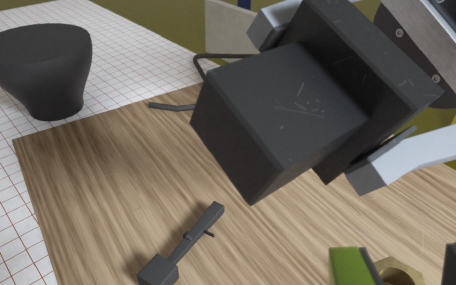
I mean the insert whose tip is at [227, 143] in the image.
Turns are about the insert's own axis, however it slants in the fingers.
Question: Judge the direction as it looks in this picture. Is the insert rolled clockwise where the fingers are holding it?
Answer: no
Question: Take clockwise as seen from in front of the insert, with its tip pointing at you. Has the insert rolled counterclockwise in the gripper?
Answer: yes
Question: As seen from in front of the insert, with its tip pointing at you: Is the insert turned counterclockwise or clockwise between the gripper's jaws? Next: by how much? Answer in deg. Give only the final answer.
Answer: counterclockwise, 8°
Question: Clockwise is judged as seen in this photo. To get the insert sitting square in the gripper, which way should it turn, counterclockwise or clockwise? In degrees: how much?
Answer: clockwise, 8°
